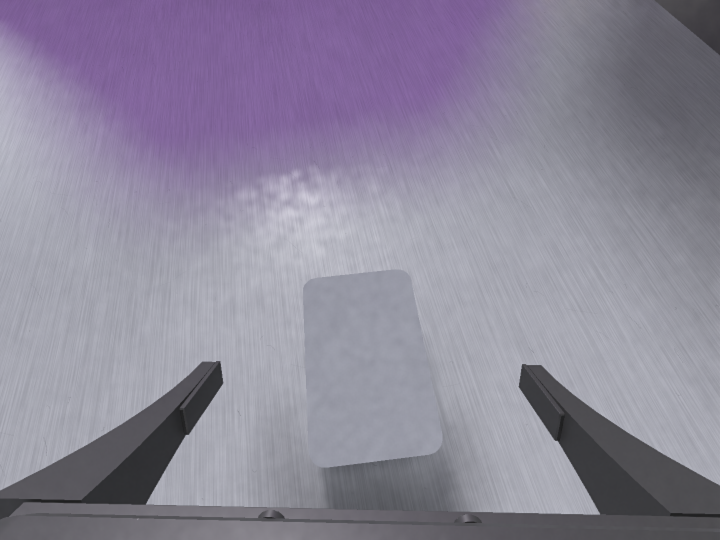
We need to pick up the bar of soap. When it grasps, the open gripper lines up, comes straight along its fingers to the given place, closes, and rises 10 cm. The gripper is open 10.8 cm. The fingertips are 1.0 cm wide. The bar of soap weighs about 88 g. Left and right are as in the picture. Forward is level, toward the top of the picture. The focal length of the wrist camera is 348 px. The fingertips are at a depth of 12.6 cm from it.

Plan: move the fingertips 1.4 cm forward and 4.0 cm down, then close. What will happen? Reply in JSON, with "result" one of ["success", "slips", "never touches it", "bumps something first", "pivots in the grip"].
{"result": "success"}

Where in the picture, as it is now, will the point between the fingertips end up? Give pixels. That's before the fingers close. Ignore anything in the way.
[369, 360]

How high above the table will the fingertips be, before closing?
1.0 cm

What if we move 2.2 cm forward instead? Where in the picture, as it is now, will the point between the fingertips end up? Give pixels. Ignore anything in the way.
[368, 315]
